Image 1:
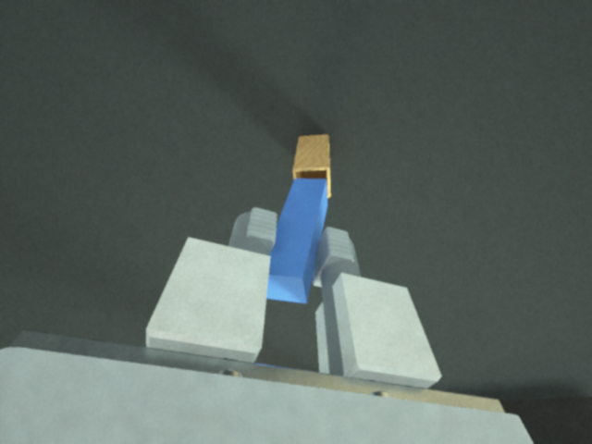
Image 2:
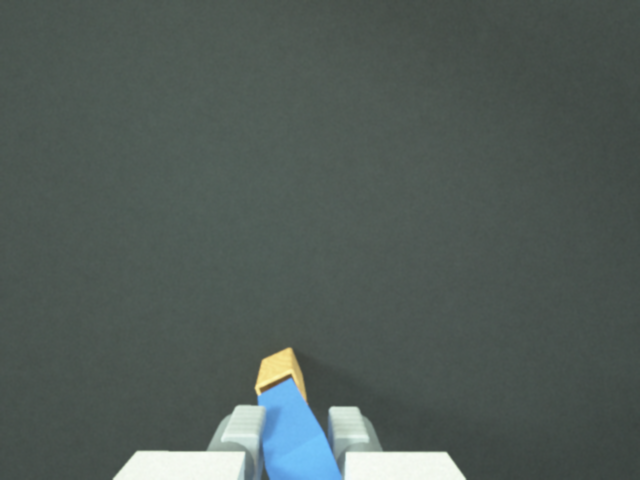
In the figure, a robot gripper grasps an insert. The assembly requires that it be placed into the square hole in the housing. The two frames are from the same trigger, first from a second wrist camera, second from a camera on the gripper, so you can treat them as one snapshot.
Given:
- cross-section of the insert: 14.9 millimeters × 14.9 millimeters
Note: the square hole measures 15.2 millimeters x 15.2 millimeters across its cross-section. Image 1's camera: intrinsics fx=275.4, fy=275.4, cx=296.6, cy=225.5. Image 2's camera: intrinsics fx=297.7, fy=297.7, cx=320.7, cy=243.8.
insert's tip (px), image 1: [311, 191]
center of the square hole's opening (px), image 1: [312, 184]
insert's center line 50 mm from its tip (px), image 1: [287, 276]
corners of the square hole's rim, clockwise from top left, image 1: [295, 171], [326, 169], [327, 196], [298, 197]
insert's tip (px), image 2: [281, 404]
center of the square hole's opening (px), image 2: [281, 396]
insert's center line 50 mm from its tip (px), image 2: [303, 468]
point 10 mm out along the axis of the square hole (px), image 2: [281, 407]
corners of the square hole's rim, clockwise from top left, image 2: [258, 388], [291, 372], [304, 405], [271, 421]
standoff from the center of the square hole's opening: 7.1 mm
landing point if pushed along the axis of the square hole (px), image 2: [281, 397]
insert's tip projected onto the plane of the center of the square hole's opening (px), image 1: [312, 184]
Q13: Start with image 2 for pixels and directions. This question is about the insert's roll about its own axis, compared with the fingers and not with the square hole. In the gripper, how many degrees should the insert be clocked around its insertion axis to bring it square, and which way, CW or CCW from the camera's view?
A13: 26° CW
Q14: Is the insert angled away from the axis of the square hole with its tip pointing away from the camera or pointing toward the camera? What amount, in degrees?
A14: away, 6°
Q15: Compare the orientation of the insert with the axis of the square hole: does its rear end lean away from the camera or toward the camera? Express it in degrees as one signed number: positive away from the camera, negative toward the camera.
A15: -6
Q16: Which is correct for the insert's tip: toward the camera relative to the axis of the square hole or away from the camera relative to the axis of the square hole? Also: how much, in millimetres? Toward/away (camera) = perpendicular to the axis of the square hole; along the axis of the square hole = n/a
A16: away, 0.1 mm
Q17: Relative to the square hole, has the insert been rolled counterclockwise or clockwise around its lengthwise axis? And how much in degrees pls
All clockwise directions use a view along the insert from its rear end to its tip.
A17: 0°
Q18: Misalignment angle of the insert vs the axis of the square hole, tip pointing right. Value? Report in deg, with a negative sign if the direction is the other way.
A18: -6
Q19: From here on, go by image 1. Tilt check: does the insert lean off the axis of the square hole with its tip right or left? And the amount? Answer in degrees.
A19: right, 8°
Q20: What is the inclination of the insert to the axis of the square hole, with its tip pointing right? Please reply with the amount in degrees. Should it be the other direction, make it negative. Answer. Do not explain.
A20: 8
